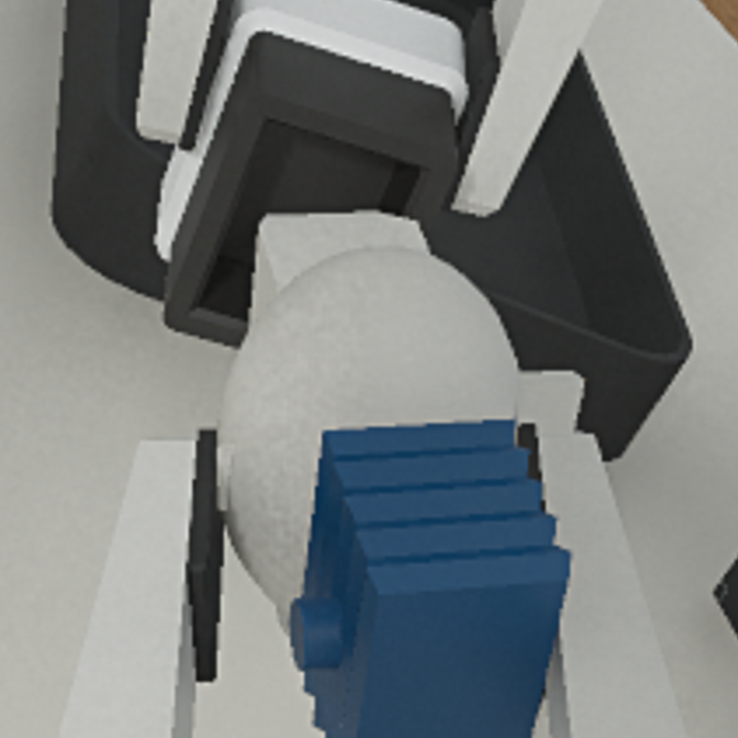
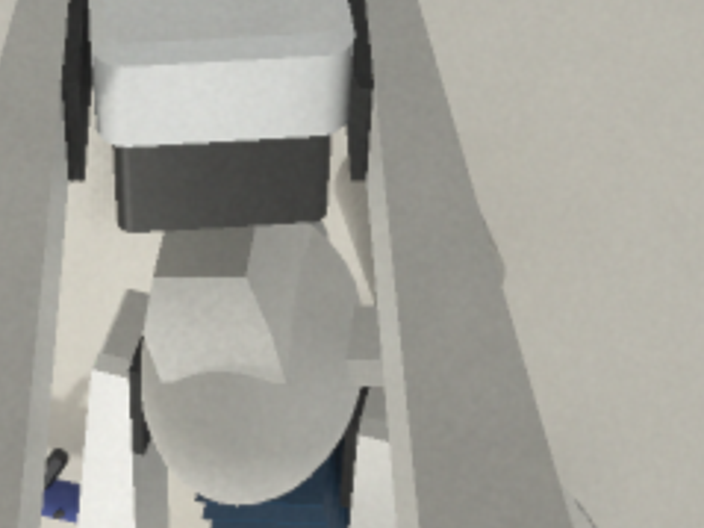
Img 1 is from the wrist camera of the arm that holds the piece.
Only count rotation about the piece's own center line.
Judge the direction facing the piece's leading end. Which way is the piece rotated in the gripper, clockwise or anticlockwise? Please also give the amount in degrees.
anticlockwise, 7.1 degrees
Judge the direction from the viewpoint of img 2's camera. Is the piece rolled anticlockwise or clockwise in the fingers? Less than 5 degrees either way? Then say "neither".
anticlockwise
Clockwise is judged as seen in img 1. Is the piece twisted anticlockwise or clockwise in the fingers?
clockwise
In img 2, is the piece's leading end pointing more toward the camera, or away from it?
toward
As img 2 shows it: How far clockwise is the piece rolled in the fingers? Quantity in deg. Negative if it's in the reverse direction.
-7.1
